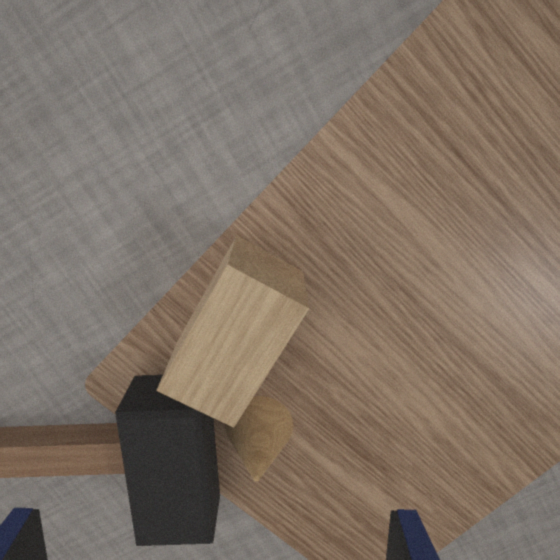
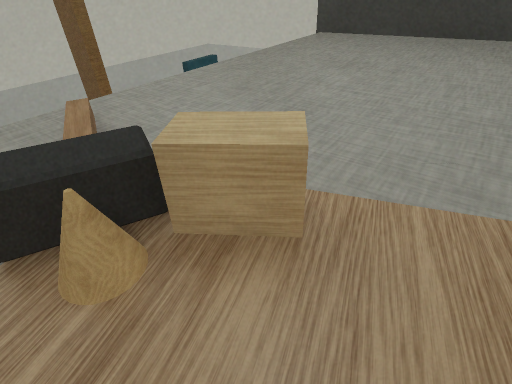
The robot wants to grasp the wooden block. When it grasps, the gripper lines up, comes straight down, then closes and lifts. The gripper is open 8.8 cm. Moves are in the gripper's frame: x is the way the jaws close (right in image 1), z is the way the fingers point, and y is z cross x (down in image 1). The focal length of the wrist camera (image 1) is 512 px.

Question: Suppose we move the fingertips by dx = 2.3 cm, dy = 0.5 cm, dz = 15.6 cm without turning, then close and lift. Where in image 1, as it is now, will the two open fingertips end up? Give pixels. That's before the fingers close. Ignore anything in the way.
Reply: [209, 319] and [369, 320]

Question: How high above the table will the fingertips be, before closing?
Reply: 2.4 cm

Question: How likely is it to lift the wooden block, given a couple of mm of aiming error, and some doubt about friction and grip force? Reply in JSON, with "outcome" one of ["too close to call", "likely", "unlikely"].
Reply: {"outcome": "unlikely"}
